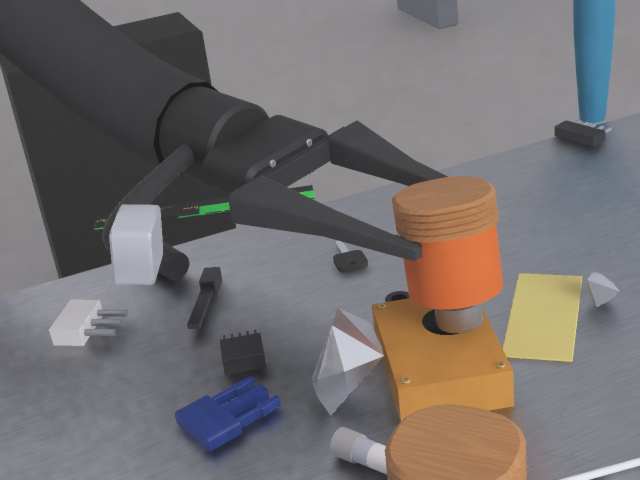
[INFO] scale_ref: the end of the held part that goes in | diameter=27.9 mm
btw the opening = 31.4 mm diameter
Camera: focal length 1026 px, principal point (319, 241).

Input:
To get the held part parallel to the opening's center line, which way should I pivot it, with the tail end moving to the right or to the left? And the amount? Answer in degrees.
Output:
right, 4°

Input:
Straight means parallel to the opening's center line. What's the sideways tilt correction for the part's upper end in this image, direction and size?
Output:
Right, 4°

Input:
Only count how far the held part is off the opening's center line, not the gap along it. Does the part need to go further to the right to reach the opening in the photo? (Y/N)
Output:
N

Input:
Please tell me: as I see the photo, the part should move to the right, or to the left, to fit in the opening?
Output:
To the left

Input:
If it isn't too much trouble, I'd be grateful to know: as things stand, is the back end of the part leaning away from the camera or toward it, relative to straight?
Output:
Away

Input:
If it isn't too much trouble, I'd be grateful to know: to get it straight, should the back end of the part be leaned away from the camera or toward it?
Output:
Toward

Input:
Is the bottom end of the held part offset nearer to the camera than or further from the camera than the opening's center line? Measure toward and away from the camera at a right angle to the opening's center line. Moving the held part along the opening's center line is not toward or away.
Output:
nearer

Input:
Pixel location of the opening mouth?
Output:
(447, 320)

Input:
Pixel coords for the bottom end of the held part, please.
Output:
(460, 322)

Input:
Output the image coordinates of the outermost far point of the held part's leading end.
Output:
(459, 313)

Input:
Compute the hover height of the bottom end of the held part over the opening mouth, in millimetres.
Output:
3.3 mm

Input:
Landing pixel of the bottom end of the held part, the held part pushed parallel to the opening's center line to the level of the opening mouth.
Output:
(460, 327)
